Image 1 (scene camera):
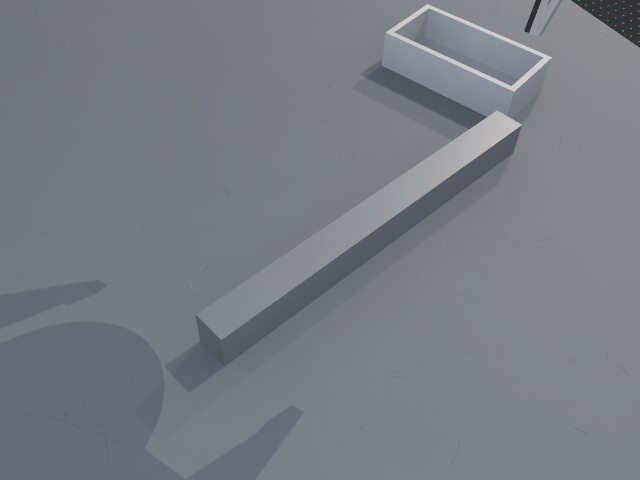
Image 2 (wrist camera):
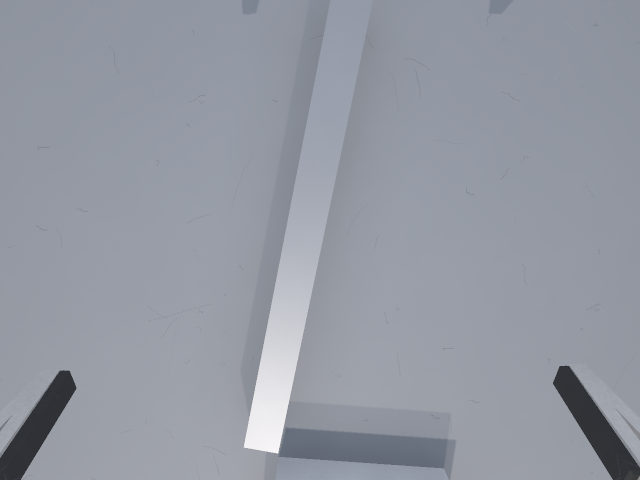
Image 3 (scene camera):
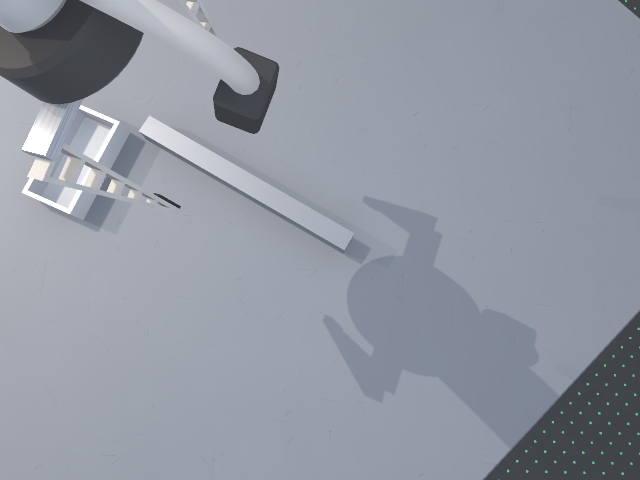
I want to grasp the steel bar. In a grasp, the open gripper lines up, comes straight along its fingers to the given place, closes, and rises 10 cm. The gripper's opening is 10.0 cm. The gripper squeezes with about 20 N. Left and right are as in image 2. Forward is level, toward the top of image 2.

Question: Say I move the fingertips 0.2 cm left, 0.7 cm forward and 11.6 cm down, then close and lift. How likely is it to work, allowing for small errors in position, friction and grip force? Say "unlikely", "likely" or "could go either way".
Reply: could go either way
